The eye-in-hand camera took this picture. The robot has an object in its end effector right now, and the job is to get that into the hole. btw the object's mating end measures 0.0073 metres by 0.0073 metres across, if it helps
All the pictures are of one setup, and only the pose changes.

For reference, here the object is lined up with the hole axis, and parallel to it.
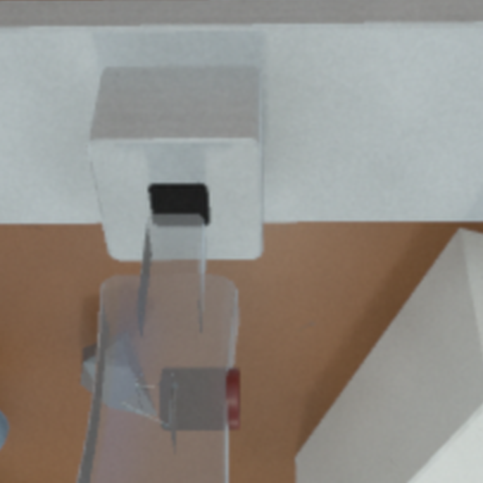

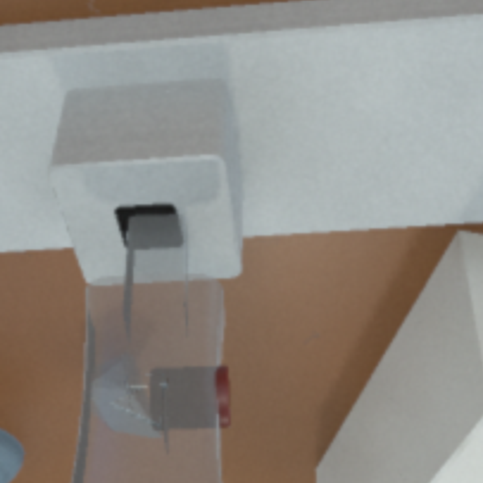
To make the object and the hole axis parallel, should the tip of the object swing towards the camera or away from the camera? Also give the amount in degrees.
towards, 1°

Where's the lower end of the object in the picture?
[159, 234]

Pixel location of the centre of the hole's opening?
[149, 227]

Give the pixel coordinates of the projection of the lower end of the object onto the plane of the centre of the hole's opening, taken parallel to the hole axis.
[159, 232]

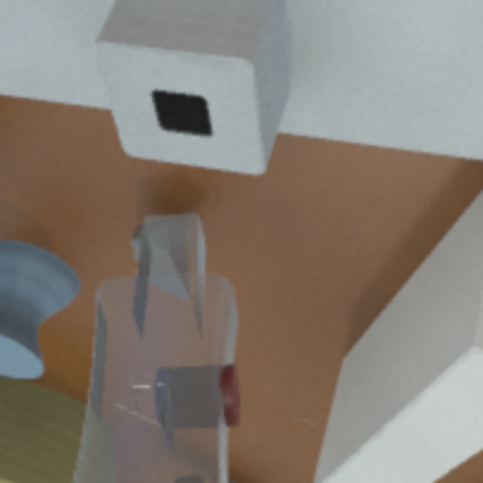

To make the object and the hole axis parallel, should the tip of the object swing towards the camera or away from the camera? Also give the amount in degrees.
towards, 13°

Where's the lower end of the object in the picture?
[175, 233]

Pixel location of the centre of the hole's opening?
[182, 113]

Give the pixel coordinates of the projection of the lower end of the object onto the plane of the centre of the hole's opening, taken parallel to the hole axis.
[212, 133]

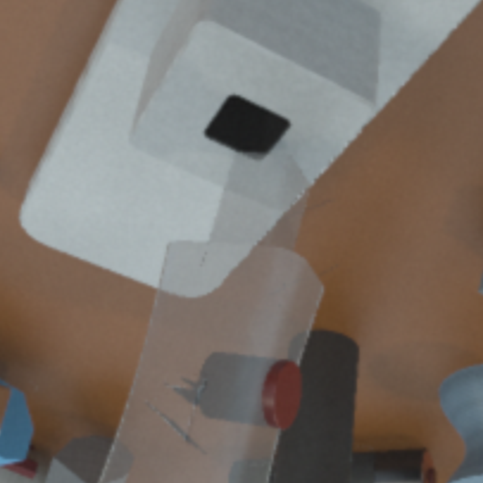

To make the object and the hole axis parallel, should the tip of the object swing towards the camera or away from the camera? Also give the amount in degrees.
away, 14°

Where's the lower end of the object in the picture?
[273, 169]

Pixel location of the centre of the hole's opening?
[246, 128]

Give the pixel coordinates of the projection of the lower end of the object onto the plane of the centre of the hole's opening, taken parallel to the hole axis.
[276, 144]

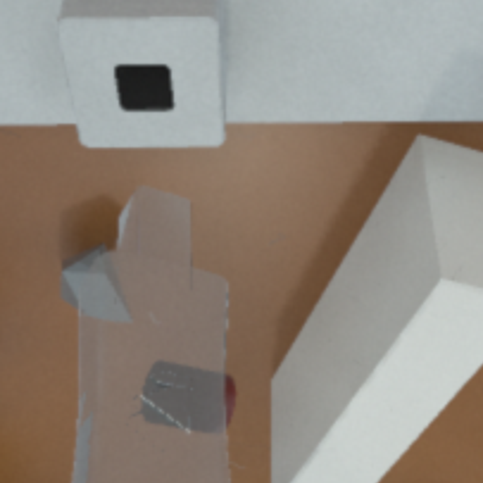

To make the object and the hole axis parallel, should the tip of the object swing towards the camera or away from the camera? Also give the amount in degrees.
away, 5°

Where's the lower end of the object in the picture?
[155, 208]

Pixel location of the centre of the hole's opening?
[144, 88]

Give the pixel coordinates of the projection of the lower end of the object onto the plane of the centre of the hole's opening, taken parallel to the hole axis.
[168, 88]

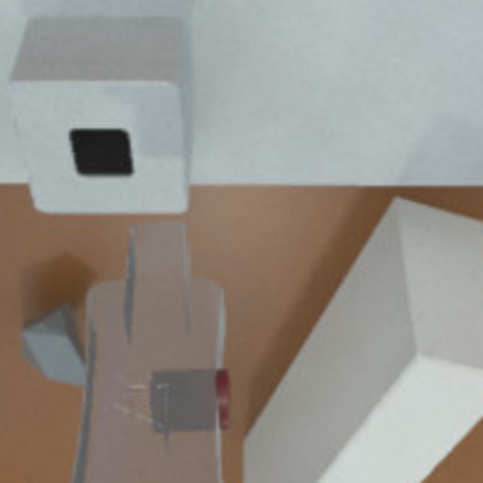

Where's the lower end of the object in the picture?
[160, 241]

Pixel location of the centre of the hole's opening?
[102, 153]

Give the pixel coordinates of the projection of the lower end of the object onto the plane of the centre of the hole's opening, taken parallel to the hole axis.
[166, 188]

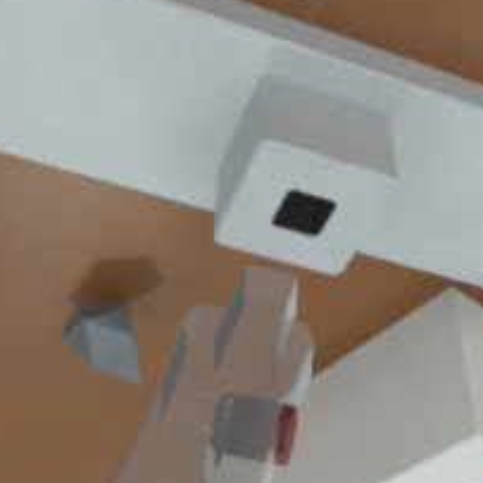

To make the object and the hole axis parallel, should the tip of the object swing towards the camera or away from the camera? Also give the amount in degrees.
towards, 11°

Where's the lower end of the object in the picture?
[271, 289]

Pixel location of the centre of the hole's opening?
[303, 214]

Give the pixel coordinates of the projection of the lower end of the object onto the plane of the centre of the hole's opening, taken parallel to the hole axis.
[270, 204]

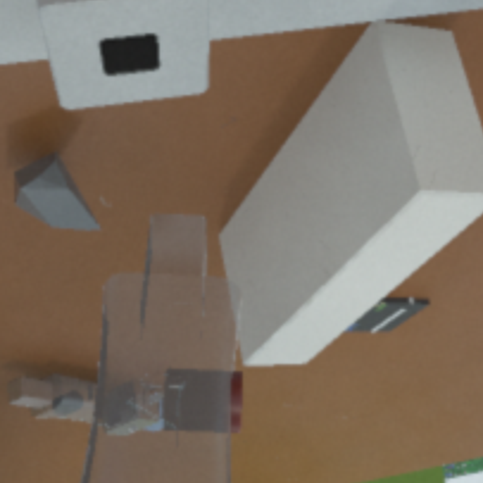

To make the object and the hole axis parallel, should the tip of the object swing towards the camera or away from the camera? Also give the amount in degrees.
towards, 18°

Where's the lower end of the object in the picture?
[179, 233]

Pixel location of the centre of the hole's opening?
[130, 55]

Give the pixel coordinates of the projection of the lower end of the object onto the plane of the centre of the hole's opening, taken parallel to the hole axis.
[150, 65]
